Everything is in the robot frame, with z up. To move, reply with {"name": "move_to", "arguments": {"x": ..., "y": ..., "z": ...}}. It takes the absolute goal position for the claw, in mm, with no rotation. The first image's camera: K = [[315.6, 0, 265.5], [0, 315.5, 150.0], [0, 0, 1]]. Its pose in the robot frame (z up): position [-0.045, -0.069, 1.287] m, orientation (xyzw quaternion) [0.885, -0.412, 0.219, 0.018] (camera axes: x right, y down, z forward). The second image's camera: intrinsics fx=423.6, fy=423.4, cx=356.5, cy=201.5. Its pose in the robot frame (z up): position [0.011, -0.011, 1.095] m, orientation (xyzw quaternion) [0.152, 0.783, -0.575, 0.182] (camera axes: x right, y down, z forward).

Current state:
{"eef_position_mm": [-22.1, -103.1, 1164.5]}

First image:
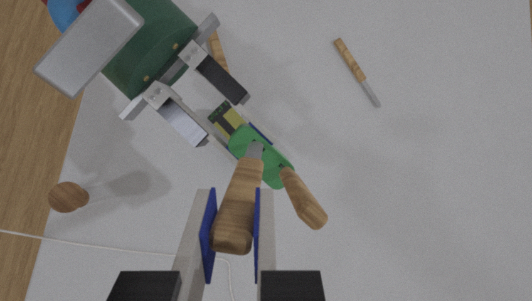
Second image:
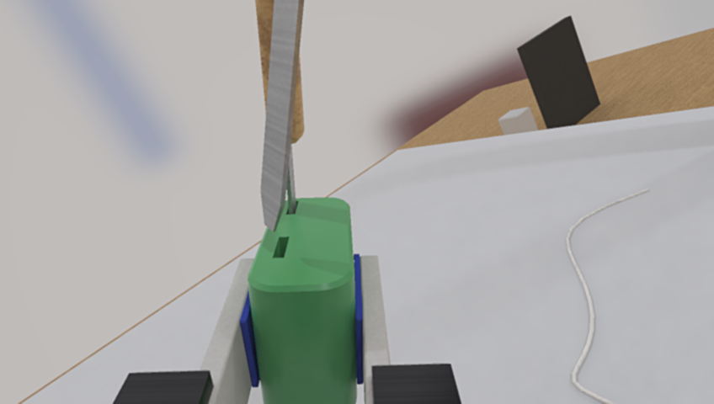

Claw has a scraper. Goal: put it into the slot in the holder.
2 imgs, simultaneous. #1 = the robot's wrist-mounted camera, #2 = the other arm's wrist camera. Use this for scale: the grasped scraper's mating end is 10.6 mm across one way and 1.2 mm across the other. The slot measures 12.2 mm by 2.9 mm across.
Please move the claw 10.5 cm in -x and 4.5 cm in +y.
{"name": "move_to", "arguments": {"x": -127.1, "y": -58.1, "z": 1164.5}}
